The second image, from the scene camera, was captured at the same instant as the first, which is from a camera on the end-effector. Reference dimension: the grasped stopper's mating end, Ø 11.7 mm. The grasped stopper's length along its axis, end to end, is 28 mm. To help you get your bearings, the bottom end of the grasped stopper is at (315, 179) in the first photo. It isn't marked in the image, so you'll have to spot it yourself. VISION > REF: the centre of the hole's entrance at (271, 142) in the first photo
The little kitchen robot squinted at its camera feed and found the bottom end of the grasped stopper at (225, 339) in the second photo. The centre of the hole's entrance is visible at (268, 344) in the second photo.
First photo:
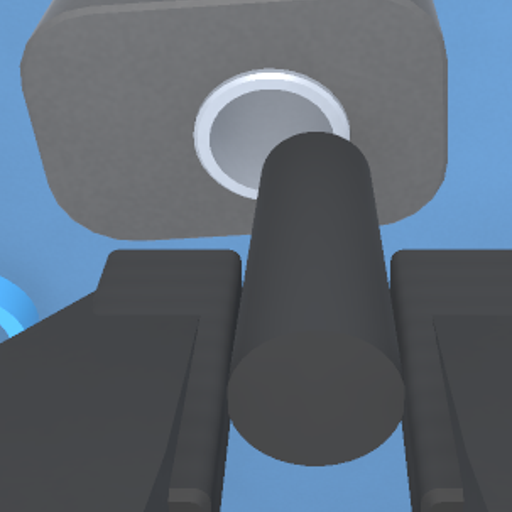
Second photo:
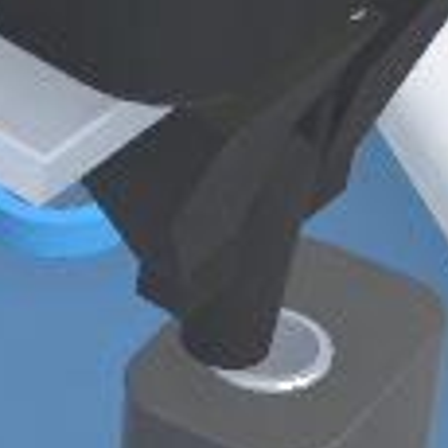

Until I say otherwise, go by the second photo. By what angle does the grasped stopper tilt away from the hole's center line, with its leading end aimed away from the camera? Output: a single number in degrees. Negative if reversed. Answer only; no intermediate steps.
3
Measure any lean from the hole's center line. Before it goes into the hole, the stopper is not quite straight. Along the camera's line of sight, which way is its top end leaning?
Toward the camera
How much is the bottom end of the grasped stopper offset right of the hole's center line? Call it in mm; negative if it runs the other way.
-5.1
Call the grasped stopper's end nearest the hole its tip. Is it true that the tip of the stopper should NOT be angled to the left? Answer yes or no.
yes
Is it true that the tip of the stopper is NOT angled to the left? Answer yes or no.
no
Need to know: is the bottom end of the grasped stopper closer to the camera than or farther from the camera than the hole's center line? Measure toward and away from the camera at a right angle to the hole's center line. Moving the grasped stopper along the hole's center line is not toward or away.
Closer
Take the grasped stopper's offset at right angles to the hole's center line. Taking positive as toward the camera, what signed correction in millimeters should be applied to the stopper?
-2.0 mm
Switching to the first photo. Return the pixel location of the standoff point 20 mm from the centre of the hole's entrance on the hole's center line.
(261, 292)
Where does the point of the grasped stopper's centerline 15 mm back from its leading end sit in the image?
(315, 279)
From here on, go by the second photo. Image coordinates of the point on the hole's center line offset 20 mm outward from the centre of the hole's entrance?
(282, 206)
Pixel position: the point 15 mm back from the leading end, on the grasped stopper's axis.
(245, 240)
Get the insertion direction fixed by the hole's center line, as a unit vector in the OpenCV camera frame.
[-0.07, 0.70, 0.71]
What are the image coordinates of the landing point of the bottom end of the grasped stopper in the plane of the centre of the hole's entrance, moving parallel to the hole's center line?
(224, 350)
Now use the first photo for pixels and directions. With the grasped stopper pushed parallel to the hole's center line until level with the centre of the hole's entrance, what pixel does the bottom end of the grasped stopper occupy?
(315, 169)
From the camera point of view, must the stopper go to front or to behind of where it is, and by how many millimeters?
To front, 3.2 mm
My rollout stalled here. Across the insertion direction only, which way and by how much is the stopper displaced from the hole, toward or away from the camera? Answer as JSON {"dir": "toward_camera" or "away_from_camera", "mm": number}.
{"dir": "away_from_camera", "mm": 3.2}
